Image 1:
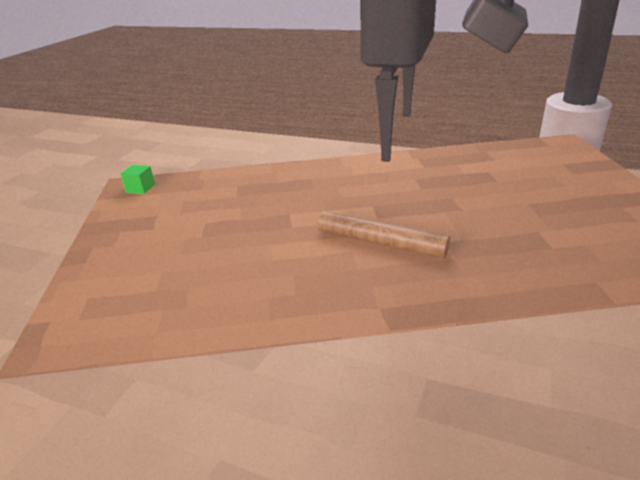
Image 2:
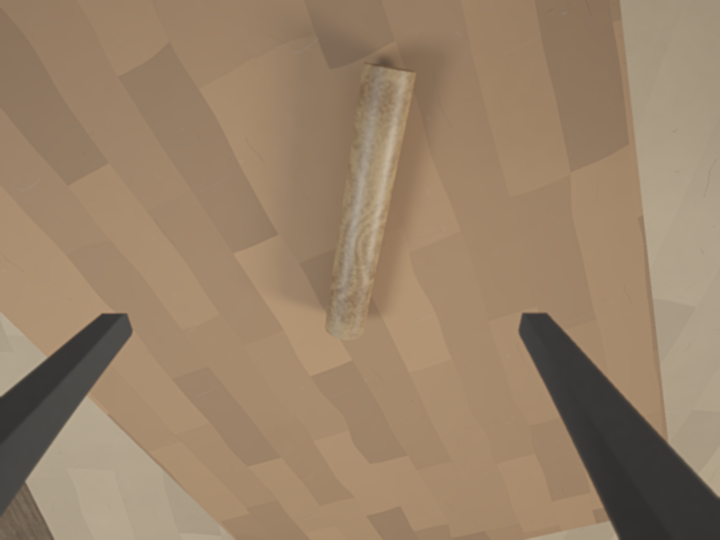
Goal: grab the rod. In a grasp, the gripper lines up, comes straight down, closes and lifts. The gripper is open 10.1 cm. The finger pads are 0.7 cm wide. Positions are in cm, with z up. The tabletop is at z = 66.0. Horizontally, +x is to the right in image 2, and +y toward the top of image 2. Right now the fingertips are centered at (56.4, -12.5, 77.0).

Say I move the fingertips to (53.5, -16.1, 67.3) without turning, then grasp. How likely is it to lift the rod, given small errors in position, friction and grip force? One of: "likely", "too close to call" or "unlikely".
too close to call

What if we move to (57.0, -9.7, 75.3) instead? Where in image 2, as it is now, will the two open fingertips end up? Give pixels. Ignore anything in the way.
(157, 196) and (544, 194)

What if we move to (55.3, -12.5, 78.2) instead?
(59, 353) and (492, 352)

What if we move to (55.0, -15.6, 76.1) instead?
(126, 385) and (450, 385)

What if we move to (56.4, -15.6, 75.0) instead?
(183, 361) and (483, 361)

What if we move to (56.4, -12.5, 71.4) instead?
(202, 233) and (471, 233)

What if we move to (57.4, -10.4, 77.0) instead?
(151, 247) and (583, 246)

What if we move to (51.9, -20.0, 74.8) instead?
(92, 444) and (350, 445)

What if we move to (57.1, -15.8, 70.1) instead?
(242, 288) and (470, 288)
